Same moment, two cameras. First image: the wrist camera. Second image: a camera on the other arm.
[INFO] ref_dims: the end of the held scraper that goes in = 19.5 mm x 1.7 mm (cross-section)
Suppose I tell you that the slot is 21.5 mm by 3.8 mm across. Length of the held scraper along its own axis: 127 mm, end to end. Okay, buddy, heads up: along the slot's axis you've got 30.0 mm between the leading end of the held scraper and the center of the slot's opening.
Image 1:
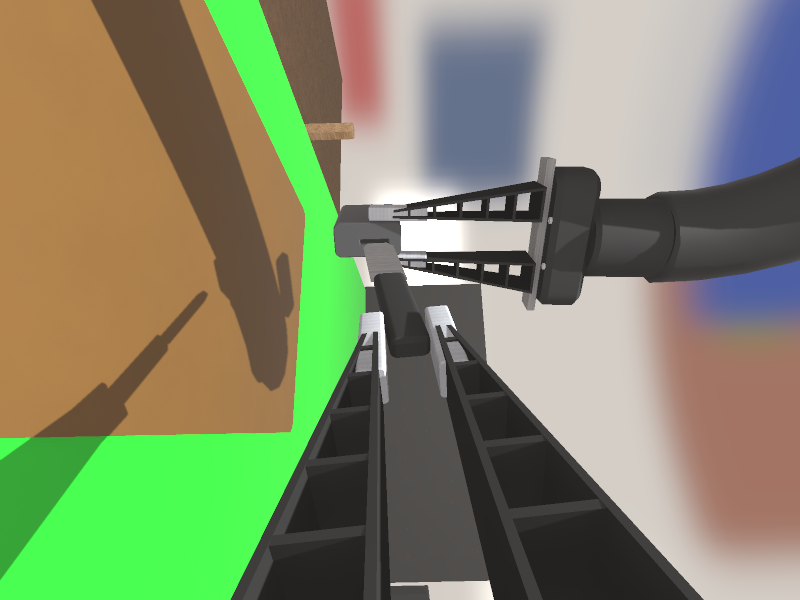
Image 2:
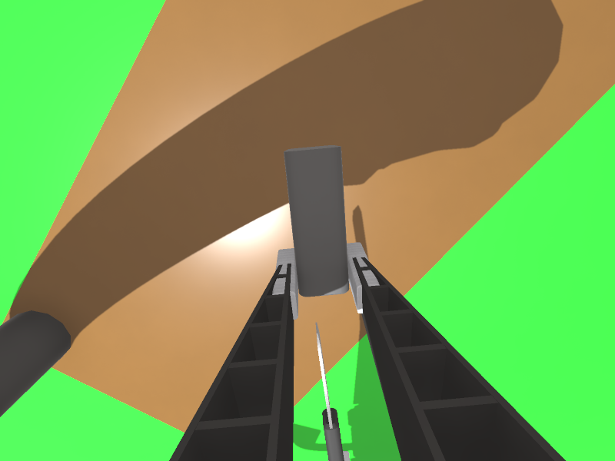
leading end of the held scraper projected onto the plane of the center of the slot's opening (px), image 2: (312, 281)
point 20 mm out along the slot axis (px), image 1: (374, 249)
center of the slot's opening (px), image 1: (374, 242)
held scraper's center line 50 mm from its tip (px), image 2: (327, 401)

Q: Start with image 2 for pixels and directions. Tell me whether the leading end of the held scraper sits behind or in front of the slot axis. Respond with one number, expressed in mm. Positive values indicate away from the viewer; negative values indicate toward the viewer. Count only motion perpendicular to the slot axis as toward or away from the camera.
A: -2.3

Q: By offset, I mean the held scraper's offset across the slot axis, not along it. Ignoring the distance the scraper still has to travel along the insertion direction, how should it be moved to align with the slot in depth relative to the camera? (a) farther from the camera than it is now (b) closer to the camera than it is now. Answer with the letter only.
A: a

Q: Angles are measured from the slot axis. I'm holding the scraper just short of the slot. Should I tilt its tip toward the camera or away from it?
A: Toward the camera.

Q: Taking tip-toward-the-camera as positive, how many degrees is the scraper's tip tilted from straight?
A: -5.6 degrees
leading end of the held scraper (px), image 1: (377, 243)

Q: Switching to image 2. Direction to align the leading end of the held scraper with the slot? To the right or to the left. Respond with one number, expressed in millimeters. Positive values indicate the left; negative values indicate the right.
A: -7.3

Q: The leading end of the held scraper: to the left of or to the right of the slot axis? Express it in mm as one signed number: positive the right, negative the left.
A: -7.3

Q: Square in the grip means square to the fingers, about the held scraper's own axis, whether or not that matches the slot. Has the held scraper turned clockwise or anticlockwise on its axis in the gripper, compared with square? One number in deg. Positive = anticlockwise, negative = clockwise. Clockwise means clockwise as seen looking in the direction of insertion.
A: -4.9
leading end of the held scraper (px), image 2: (316, 327)
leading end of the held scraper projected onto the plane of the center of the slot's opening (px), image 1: (377, 232)
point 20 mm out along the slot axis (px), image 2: (327, 309)
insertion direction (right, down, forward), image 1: [-0.06, -0.40, 0.91]
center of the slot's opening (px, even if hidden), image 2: (325, 278)

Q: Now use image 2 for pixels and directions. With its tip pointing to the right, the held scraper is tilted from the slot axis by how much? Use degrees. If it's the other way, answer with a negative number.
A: -3.1

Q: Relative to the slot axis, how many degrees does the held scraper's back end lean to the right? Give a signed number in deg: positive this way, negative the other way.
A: 3.1
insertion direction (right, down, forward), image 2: [-0.09, -0.96, -0.28]

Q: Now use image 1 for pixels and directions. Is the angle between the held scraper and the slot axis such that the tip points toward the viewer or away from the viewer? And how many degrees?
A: toward, 2.9°
